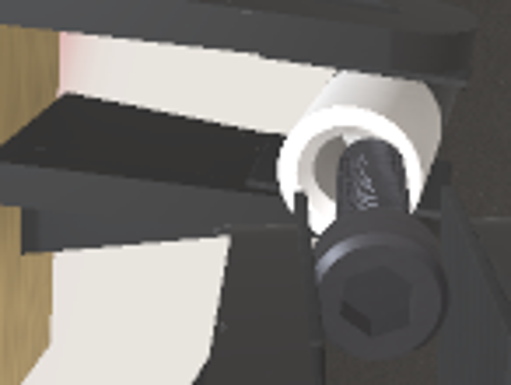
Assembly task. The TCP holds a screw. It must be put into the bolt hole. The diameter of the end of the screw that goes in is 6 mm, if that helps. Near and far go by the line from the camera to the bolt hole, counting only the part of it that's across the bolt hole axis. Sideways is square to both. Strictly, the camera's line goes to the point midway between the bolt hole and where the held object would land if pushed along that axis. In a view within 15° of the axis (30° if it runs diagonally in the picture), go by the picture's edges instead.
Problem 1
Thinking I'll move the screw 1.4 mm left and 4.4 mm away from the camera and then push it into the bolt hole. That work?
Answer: Not yet. Swing the screw's back end 9° left and 6° away from the camera, pivoting on its leading end. Then make that move, and push it straight in.
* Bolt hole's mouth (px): [348, 176]
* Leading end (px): [370, 167]
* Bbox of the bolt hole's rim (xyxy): [310, 139, 387, 212]
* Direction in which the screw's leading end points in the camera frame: [0.10, -0.33, 0.94]
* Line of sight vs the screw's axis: 19°
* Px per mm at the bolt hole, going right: 10.6
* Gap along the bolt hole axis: 6.1 mm
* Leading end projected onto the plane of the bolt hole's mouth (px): [382, 145]
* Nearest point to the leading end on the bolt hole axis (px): [335, 200]
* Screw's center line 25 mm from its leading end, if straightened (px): [306, 295]
